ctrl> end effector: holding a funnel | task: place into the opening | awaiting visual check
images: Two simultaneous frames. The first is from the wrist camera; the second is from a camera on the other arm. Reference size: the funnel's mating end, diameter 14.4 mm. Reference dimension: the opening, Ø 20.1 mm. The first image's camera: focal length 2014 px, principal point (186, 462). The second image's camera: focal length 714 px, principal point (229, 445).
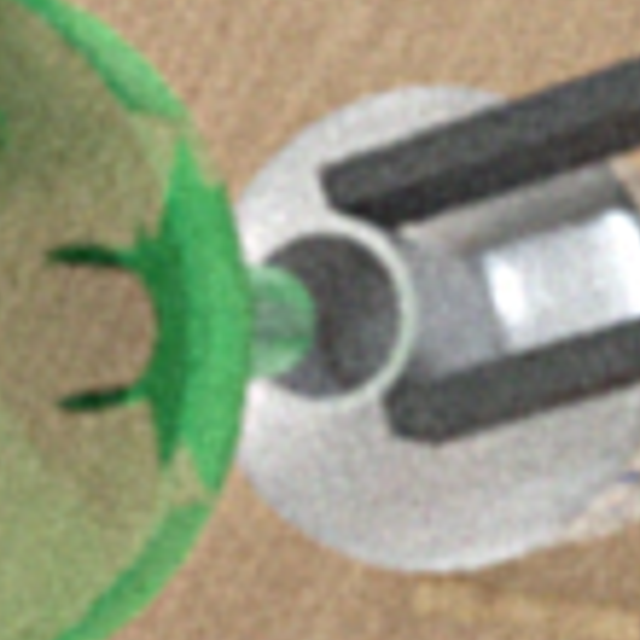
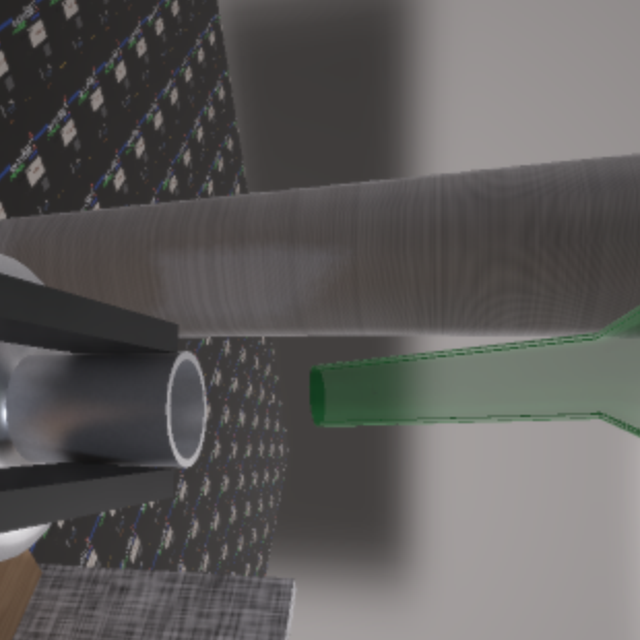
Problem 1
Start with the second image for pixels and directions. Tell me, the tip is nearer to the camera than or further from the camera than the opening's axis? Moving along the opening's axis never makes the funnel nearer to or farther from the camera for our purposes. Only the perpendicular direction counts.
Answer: nearer
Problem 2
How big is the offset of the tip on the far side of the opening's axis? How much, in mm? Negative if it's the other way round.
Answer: -1.9
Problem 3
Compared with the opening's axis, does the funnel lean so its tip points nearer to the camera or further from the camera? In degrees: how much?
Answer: 1.9° further
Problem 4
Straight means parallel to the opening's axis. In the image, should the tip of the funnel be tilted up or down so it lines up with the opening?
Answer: up
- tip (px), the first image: (261, 321)
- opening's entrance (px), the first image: (321, 315)
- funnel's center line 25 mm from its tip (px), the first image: (178, 324)
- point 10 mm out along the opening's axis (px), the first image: (291, 311)
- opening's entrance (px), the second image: (188, 409)
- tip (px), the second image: (315, 396)
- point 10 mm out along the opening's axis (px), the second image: (235, 409)
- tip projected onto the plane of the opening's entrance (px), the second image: (184, 396)
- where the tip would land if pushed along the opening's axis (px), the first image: (342, 331)
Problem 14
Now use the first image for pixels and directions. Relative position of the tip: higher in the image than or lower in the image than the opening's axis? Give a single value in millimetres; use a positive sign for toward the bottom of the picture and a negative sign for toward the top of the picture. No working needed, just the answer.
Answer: 1.5
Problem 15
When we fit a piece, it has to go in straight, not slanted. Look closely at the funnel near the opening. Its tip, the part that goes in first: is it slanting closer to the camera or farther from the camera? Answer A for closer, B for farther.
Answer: B
